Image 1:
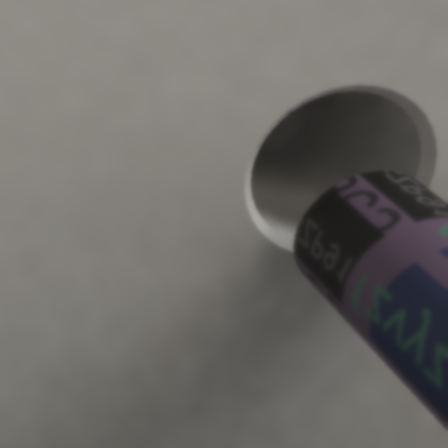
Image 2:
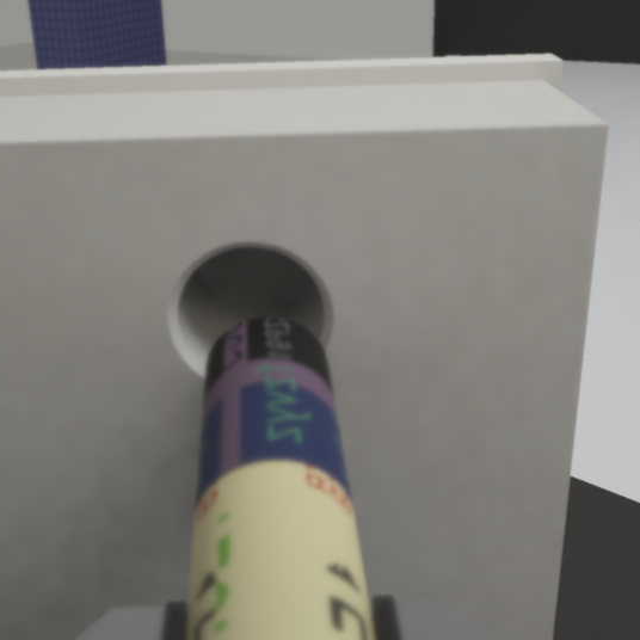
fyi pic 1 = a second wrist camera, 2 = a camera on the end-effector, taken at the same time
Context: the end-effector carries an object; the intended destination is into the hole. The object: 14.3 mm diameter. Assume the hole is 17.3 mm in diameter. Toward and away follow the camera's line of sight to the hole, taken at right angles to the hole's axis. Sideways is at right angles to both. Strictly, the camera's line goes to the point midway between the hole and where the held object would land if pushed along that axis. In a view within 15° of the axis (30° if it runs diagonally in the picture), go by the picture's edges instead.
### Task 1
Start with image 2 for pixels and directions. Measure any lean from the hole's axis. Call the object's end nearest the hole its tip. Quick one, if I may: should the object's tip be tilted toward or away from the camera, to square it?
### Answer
Away
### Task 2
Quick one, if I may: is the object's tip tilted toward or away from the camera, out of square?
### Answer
Toward
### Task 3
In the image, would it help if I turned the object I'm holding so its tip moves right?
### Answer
Yes
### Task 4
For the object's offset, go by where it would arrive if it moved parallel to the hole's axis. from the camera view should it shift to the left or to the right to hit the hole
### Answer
to the left
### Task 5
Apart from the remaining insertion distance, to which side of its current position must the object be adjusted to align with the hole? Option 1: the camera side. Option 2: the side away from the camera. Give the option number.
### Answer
1
